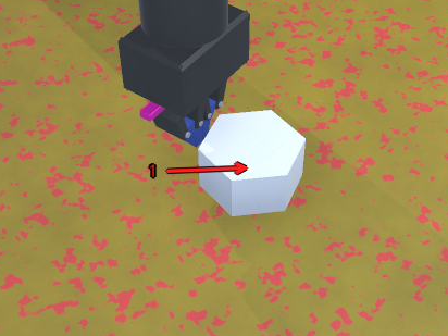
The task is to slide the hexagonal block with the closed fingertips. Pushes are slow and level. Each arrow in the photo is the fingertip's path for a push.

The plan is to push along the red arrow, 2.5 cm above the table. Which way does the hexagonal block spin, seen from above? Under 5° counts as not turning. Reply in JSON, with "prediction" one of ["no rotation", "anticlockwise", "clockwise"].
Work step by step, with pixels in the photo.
The push goes from (167, 171) to (245, 168).
In the photo, it goes mostly right.
The center of mass is at (251, 162). Projected to the push's height, it's at (251, 156).
The push's line passes below the center of mass.
Pushing right, below the center of mass, turns it counterclockwise.
Answer: {"prediction": "anticlockwise"}
